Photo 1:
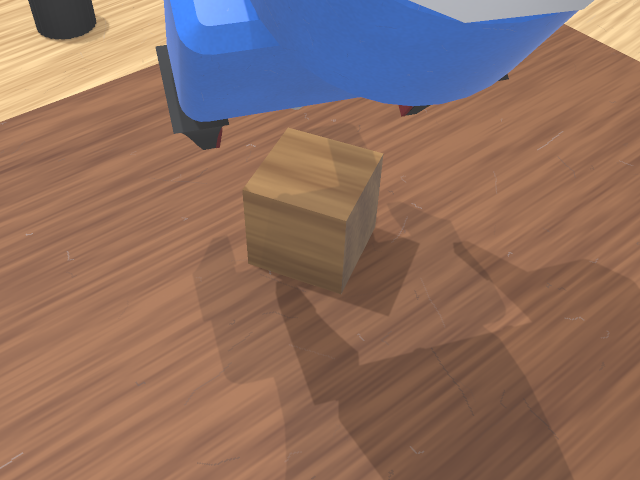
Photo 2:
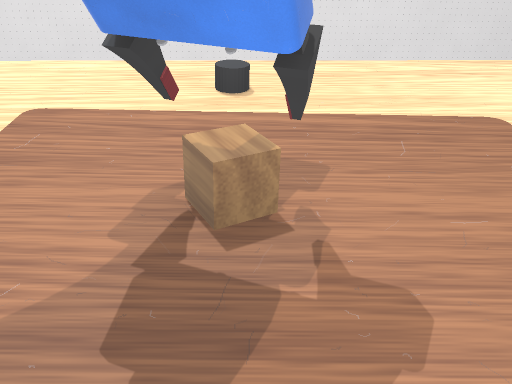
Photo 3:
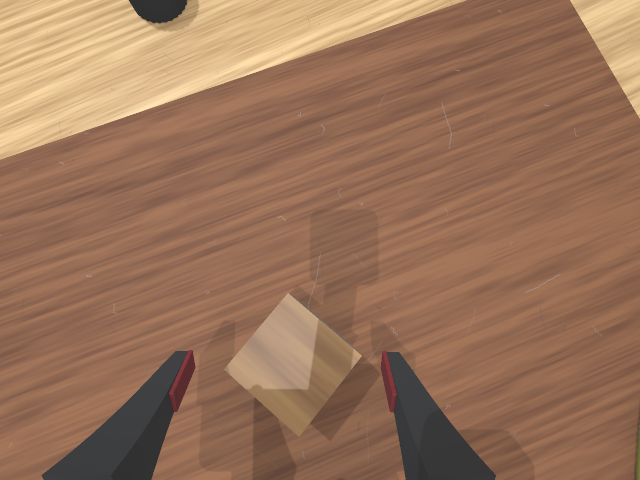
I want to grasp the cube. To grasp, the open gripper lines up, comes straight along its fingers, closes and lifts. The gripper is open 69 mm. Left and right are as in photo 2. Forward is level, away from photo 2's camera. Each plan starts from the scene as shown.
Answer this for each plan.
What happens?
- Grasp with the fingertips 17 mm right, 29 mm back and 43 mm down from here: A finger hits the cube on the way in.
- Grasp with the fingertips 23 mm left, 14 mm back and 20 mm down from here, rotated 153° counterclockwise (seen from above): It slips out as the fingers close.
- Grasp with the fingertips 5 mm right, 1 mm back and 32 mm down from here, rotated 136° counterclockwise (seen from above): It's held firmly, and lifts cleanly.
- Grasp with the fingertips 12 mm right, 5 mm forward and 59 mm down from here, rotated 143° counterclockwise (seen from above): It's held firmly, and lifts cleanly.
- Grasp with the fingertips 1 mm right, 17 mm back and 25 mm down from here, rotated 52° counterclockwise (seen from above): It's held firmly, and lifts cleanly.
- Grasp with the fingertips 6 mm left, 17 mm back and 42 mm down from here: It slips out as the fingers close.
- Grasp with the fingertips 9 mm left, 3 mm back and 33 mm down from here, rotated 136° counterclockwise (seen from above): It's held firmly, and lifts cleanly.
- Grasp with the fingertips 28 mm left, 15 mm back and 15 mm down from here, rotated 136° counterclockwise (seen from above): The fingers miss it, and close on air.
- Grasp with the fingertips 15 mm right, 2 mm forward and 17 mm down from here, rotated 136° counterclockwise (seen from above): The fingers miss it, and close on air.
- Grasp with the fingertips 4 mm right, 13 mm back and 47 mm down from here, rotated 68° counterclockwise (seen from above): It's held firmly, and lifts cleanly.
